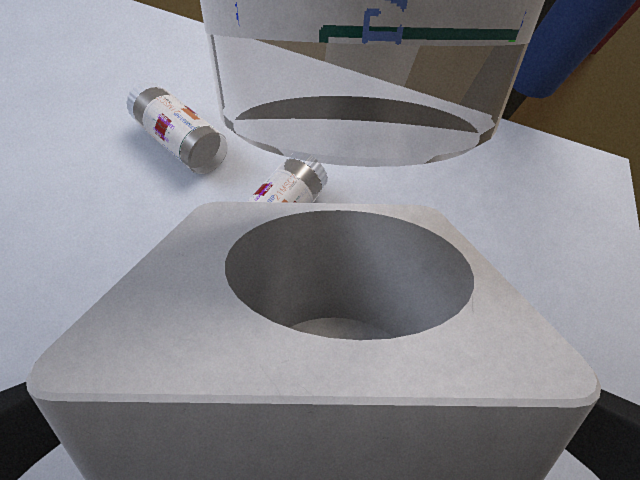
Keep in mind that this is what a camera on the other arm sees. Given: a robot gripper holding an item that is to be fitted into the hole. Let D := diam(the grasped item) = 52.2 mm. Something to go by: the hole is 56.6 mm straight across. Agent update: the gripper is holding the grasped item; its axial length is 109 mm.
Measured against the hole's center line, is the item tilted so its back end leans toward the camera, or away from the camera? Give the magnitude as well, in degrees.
Toward, 10°
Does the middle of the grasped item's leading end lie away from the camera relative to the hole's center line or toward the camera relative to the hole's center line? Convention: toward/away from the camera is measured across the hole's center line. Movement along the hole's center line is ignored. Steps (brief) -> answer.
Leading end at x=353, y=120, hole at x=346, y=252
Gap along the axis ≈ 29.6 mm
Pushed straight in, it lands at x=345, y=246
Its miss has a component of 5.6 px away from the camera
Scale that way ≈ 1.93 px/mm
Offset = 5.6 / 1.93 = 2.9 mm
Final answer: Away
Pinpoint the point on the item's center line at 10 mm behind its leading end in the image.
x=358, y=64
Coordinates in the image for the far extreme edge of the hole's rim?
x=348, y=210
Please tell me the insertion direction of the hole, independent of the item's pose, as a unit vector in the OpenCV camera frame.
[-0.02, 0.89, 0.45]
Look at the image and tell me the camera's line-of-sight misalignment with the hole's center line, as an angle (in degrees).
61°
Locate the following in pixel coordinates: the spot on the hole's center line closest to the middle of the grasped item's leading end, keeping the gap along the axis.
x=354, y=121
